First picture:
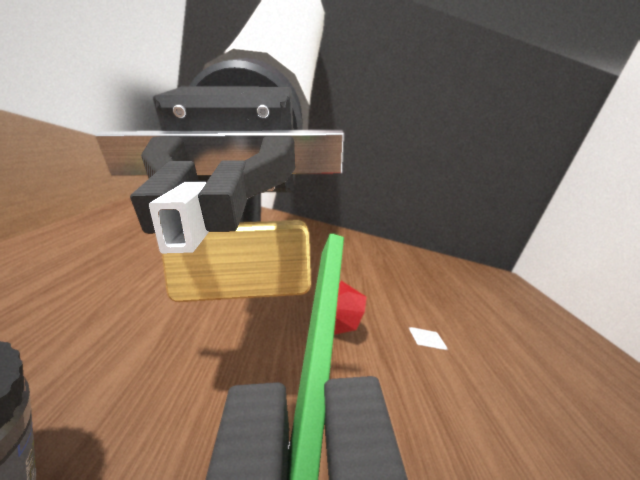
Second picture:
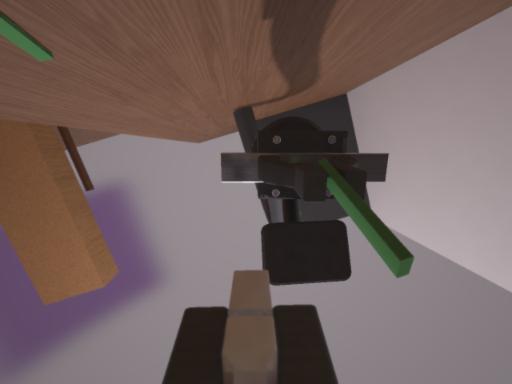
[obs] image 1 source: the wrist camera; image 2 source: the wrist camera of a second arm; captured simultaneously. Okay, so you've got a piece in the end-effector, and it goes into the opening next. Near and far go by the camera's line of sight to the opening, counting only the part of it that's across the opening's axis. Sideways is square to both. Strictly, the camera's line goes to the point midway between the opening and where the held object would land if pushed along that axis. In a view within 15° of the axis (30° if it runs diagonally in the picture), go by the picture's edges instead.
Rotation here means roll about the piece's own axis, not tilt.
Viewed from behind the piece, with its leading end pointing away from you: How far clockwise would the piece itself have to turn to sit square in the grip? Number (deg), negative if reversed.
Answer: -14.2
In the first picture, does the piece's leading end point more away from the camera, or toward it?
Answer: away
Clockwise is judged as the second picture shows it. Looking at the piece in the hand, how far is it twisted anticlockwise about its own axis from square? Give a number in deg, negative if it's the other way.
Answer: +14.2
